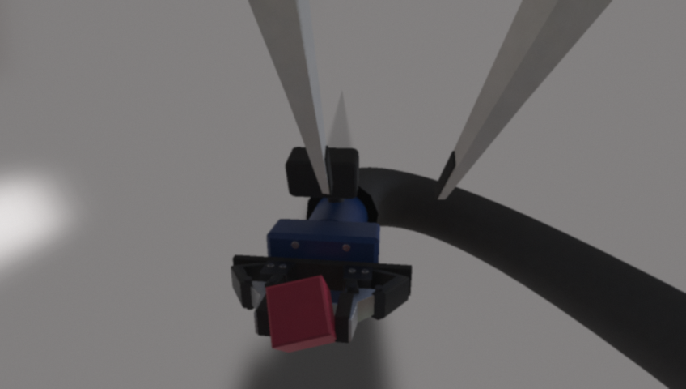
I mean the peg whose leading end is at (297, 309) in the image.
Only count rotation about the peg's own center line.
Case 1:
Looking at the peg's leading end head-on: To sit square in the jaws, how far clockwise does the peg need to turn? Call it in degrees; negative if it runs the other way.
16.3
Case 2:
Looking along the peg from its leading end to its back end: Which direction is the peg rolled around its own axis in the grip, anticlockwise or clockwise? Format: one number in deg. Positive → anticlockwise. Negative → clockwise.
16.3
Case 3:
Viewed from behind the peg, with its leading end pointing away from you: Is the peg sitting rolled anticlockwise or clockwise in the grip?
Clockwise
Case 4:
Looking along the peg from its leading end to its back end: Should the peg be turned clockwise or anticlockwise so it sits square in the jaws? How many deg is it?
Clockwise, 16.3 degrees
